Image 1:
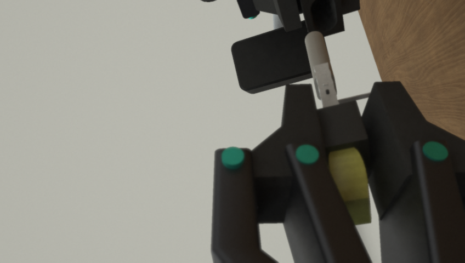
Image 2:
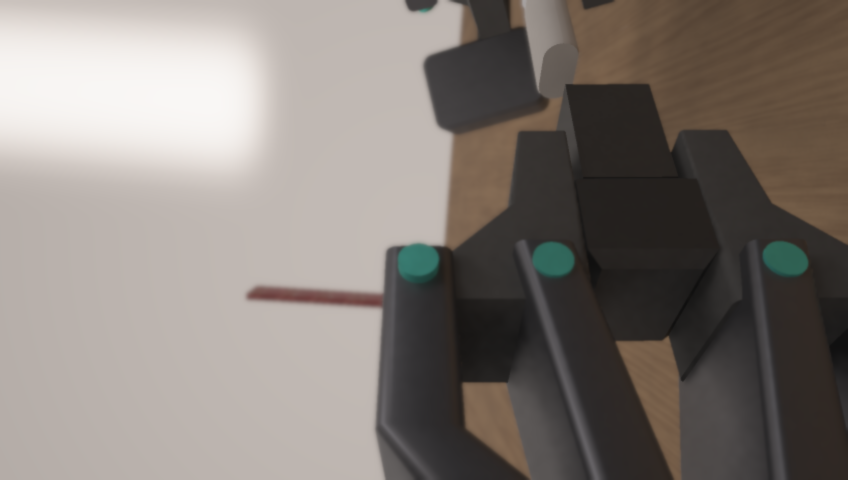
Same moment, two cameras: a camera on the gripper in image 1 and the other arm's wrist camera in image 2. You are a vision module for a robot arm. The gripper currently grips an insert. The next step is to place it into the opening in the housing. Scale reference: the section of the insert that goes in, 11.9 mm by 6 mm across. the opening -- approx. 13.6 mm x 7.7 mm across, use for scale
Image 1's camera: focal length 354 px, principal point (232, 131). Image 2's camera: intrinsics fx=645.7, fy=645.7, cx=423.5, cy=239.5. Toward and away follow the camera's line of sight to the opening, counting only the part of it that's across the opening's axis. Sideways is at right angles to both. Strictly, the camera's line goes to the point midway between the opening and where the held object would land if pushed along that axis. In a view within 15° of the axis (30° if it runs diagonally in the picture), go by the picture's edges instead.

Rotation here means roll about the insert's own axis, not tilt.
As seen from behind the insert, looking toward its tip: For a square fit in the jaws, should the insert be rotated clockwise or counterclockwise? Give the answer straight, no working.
clockwise
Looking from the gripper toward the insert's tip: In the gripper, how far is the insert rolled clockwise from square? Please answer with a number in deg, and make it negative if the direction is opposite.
-17
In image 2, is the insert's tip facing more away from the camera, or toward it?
toward
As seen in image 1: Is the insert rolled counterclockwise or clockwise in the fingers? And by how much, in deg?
counterclockwise, 17°
